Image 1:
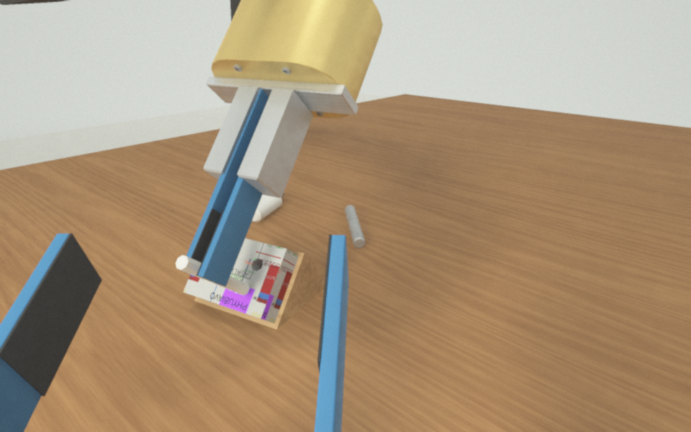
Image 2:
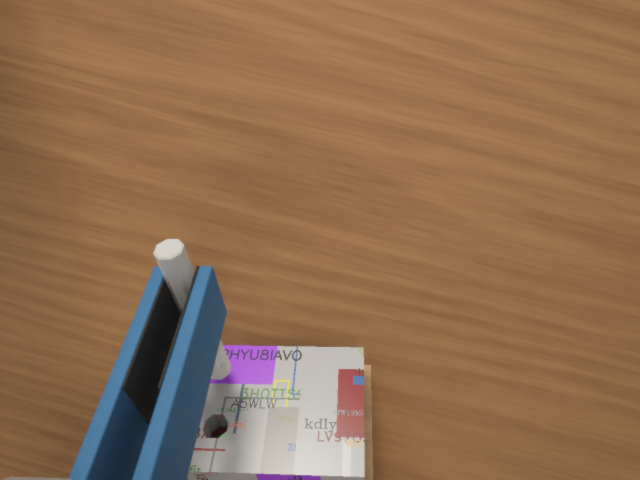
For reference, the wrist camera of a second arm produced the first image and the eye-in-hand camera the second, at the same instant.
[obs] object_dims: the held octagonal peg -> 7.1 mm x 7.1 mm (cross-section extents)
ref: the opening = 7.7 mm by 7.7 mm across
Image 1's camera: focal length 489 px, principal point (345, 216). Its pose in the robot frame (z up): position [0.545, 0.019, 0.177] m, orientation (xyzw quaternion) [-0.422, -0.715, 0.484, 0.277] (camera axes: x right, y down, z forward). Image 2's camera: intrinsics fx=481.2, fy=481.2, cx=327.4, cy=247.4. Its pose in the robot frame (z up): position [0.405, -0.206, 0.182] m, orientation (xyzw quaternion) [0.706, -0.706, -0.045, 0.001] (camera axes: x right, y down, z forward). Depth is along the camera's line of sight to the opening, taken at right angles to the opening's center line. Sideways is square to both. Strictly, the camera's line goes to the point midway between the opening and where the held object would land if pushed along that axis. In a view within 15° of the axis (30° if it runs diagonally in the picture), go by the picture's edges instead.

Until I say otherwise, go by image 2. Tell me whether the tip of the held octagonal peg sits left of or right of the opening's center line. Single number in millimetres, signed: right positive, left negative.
+7.8

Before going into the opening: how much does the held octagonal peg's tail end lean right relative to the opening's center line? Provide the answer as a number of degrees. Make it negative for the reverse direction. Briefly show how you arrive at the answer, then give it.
Tip at (220, 370)
50 mm back along its center line: (177, 270)
If it were straight, that would be at (181, 270)
The difference has a component of 3.5 px left
At about 4.0 px/mm, that's 3.5 / 4.0 = 0.9 mm
Its tail end leans asin(0.9 / 50) = 1° that way, so its tip points right
Answer: -1

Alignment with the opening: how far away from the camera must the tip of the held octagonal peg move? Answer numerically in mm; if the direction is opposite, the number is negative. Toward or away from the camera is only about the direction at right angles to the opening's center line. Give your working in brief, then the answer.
Image 2: tip at (220, 370), opening at (215, 425)
Image 1: tip at (244, 289), opening at (257, 264)
Let g be the gap along the axis, d the offset away from image 2's camera, and s the offset to the right in image 2
s ≈ 7.8 mm
In image 2 it looks 15.1 mm out along the axis: 0.48 g + 0.88 d - 0.04 s = 15.1
In image 1 it looks -0.4 mm out along the axis: 0.59 g - 0.53 d + 0.61 s = -0.4
Solving: g = 4.7 mm, d = 15.0 mm
Answer: -15.0

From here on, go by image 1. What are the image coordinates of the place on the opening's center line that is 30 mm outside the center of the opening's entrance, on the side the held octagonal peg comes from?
(229, 249)

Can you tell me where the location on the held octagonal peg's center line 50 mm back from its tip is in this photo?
(191, 266)

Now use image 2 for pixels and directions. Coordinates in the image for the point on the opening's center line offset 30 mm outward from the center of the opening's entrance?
(193, 377)

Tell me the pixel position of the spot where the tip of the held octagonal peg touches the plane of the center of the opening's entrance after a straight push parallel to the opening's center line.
(222, 377)

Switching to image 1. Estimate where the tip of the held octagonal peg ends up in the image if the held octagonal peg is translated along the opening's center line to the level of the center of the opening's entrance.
(248, 291)
